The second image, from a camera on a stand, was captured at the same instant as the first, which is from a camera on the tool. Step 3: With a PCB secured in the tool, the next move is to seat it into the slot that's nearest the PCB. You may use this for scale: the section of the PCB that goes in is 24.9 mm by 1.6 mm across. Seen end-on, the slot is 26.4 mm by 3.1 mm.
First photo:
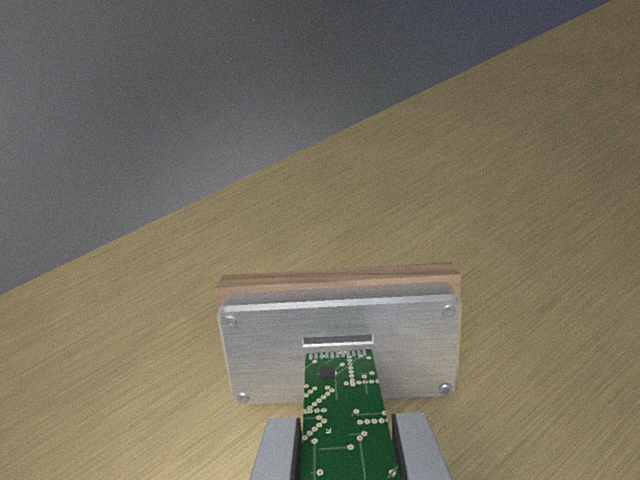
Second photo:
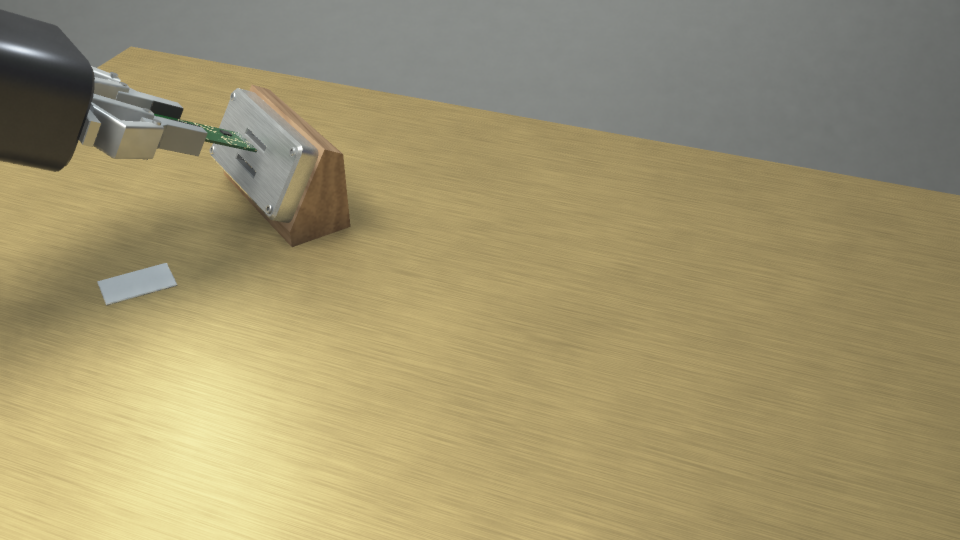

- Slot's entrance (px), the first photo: [337, 340]
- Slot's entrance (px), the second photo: [255, 139]
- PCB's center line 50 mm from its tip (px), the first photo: [349, 470]
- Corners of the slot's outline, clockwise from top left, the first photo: [303, 338], [372, 335], [372, 342], [303, 345]
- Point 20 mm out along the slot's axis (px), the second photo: [225, 132]
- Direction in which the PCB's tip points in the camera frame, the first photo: [-0.02, -0.34, 0.94]
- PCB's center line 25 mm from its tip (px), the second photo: [209, 134]

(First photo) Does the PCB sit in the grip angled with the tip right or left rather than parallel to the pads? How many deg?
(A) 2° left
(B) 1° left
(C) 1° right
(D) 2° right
A
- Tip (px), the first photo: [338, 352]
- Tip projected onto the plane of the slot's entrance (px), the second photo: [253, 144]

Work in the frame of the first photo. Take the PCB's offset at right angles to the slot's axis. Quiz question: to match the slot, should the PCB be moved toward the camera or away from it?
Toward it
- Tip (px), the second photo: [247, 142]

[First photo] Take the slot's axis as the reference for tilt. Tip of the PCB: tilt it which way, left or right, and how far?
2° to the right

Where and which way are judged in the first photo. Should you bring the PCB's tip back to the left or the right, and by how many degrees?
The right, 2°
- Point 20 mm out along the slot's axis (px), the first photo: [338, 374]

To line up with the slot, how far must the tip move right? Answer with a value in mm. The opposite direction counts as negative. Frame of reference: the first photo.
0
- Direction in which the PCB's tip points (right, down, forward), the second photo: [0.71, 0.11, 0.69]
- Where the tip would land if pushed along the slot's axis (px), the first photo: [338, 346]
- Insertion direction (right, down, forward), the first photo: [0.02, -0.33, 0.94]
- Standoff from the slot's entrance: 4 mm
